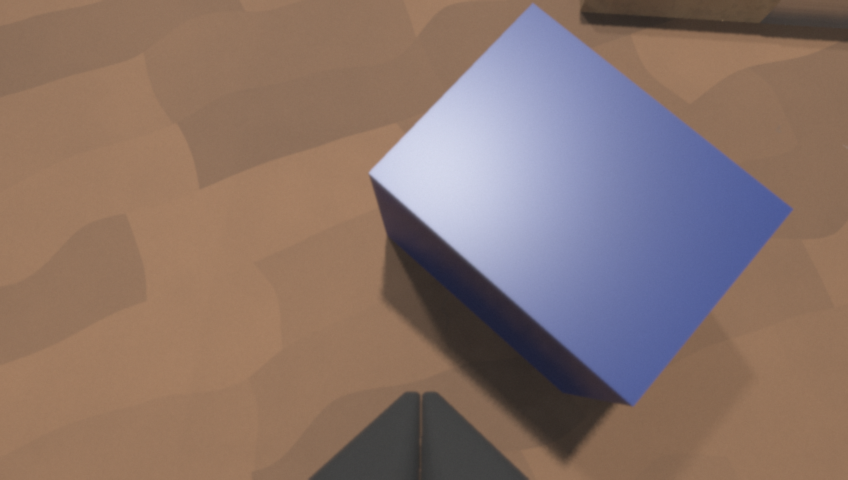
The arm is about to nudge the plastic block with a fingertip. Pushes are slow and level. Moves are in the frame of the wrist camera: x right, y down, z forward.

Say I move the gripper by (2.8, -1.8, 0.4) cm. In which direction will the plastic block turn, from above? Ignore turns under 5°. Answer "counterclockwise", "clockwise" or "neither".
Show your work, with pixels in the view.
The push goes from (421, 409) to (585, 298).
In the view, it goes mostly right.
The center of mass is at (549, 224). Projected to the push's height, it's at (561, 211).
The push's line passes below the center of mass.
Pushing right, below the center of mass, turns it counterclockwise.
Answer: counterclockwise
